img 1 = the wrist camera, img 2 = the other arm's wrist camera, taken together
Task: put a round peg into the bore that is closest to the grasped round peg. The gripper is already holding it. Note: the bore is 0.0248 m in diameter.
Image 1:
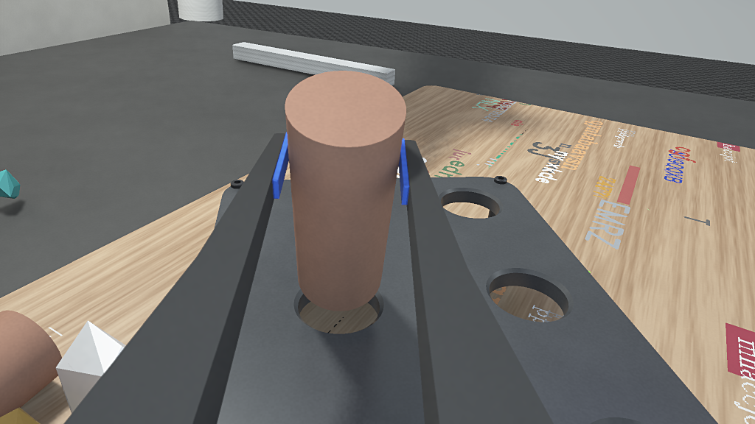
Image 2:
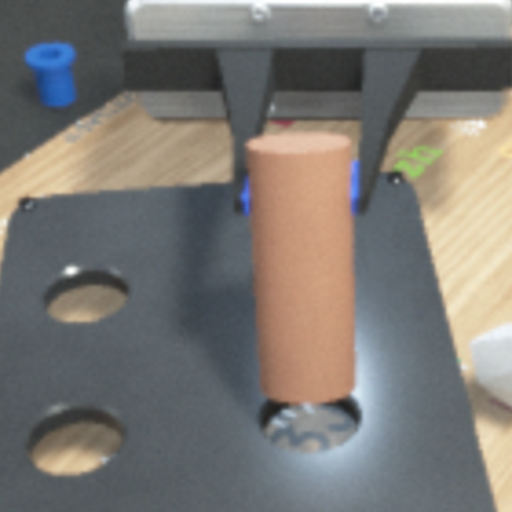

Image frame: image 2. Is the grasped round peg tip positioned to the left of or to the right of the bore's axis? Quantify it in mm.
0.0 mm
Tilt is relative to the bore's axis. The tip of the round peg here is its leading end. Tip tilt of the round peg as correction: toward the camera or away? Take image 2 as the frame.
As correction, the tip should be tilted 20° away from the camera.
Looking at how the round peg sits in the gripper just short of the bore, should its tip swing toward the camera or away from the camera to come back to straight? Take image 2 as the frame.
Its tip should swing 20° away from the camera.
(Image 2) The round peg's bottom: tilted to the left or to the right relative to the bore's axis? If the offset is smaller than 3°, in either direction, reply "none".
none
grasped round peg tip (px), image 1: [339, 274]
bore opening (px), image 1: [339, 302]
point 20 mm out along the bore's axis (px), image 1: [340, 247]
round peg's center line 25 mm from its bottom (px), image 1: [341, 219]
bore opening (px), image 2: [310, 416]
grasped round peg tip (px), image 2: [308, 385]
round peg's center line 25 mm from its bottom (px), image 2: [304, 291]
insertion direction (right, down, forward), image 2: [0.01, 0.72, 0.69]
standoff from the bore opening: 10.6 mm
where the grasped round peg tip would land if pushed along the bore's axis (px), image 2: [310, 416]
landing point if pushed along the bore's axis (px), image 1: [339, 302]
